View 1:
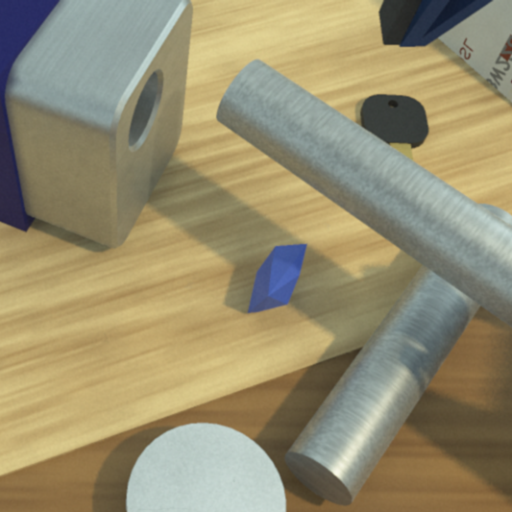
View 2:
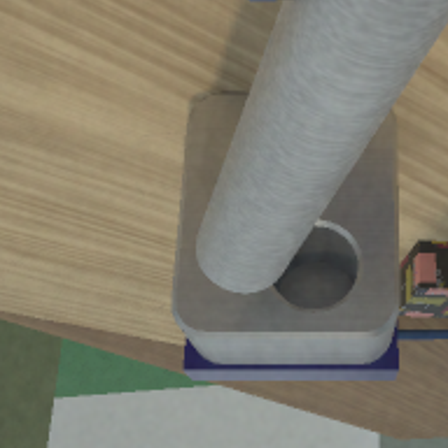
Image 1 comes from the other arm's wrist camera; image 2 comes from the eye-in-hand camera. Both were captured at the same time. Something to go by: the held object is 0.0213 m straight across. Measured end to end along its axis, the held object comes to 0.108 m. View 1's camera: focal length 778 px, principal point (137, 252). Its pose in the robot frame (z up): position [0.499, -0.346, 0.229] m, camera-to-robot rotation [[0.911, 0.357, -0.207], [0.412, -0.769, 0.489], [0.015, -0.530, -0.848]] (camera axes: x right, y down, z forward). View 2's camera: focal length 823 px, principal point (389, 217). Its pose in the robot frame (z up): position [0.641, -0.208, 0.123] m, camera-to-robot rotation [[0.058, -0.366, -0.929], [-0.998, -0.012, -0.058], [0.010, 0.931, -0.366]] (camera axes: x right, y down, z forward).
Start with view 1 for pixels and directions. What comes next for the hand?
Swing the held object's tail end 15° toward the top of the picture and 8° to the far side, pivoting on its tip. Shift the held object 14.1 mm toward the bottom of the picture and 7.5 mm to the near side. Then slide it straight in.
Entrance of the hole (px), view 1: (146, 111)
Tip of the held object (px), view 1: (239, 91)
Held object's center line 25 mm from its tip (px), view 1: (308, 138)
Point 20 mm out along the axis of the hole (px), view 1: (209, 133)
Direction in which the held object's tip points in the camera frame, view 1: [-0.75, -0.60, 0.28]
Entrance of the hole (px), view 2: (313, 265)
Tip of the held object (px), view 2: (242, 249)
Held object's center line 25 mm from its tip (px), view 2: (265, 203)
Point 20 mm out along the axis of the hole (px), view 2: (311, 238)
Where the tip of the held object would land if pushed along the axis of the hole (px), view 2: (252, 278)
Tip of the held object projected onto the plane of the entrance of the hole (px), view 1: (167, 67)

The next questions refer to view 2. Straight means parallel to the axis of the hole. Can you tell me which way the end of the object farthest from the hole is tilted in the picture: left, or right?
Right

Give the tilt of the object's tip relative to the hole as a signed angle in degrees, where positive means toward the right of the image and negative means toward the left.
-17°

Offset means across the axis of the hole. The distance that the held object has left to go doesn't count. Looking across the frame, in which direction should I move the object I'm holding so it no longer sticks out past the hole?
To the right.

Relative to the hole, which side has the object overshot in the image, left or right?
Left
